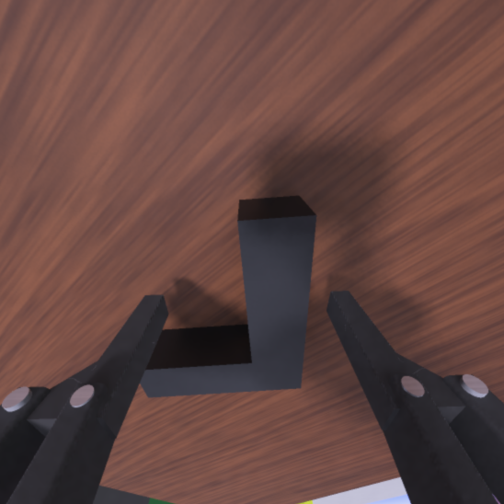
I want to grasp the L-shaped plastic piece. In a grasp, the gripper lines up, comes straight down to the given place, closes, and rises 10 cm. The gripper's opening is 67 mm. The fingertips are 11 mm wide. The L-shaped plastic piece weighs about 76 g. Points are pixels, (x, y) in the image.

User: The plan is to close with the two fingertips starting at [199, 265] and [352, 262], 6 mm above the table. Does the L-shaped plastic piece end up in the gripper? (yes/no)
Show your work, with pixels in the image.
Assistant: Way in: clear.
The fingers overlap it by 17 mm from their tips.
Width at the pads: 23 mm
Once gripped, the pads press on it head-on.
Weight: about 76 g
Center of mass: [244, 328], 37 mm horizontally from the middle of where it's gripped
The pads can hold that.
Answer: yes
